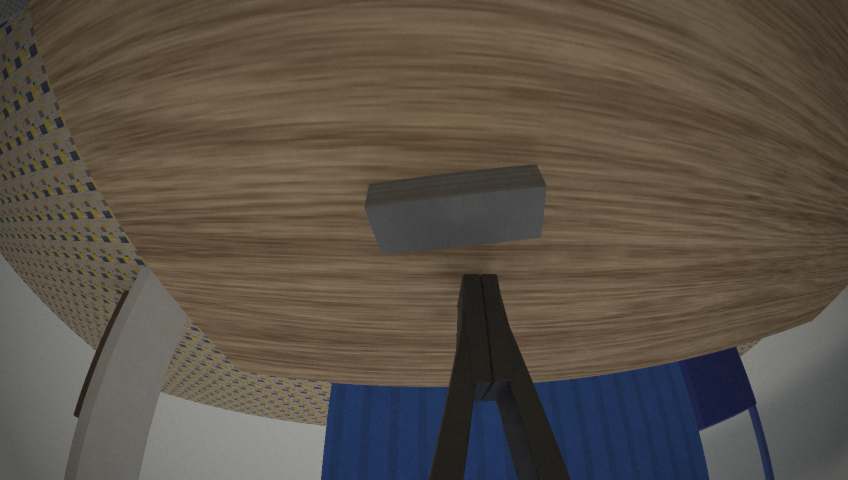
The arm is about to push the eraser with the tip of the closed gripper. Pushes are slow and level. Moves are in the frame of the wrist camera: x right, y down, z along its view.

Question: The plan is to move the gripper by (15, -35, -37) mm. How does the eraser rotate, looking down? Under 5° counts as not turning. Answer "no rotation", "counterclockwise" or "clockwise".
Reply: counterclockwise

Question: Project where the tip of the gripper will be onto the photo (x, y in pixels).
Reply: (545, 184)
